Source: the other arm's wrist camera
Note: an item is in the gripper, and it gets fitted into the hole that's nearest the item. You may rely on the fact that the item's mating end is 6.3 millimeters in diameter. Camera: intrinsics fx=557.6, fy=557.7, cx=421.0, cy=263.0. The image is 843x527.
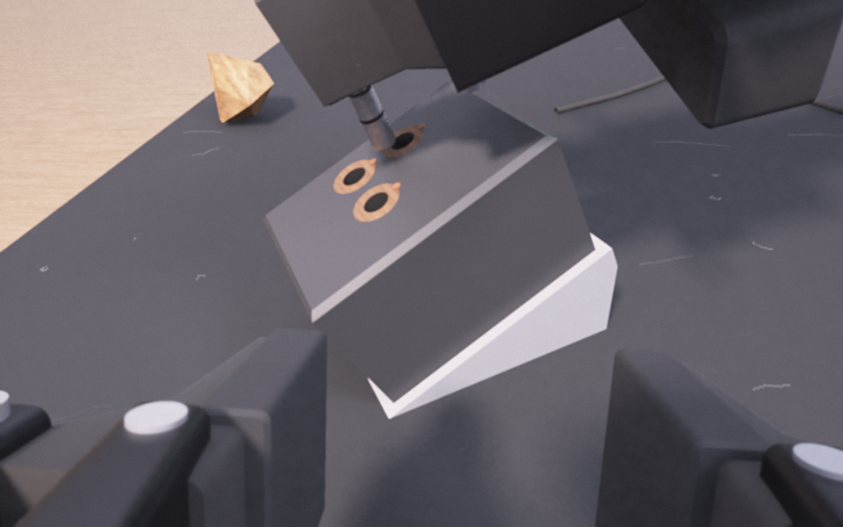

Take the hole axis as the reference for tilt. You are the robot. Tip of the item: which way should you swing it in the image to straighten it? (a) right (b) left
a
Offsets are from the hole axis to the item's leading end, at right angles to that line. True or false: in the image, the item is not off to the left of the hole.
False
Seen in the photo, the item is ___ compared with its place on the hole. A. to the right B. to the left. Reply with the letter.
B
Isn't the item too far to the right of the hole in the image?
No
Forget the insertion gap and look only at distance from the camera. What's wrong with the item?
Too close to the camera.
